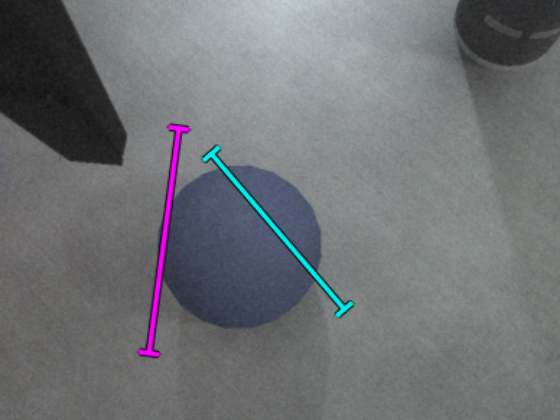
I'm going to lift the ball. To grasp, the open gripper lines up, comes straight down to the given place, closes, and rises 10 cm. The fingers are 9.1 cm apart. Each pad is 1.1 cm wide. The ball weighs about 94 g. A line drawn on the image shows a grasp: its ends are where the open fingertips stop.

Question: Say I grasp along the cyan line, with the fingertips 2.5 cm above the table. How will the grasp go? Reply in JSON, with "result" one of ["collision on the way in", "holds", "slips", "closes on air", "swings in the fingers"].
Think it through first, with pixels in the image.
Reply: Open fingertips: [211, 153] and [344, 309]
Way in: clear.
The fingers overlap it by 4.0 cm from their tips.
Width at the pads: 6.2 cm
Once gripped, the pads press on it about 20° from head-on.
Weight: about 94 g
Center of mass: [241, 246], 1.6 cm horizontally from the middle of where it's gripped
The pads can hold that.
Answer: {"result": "holds"}
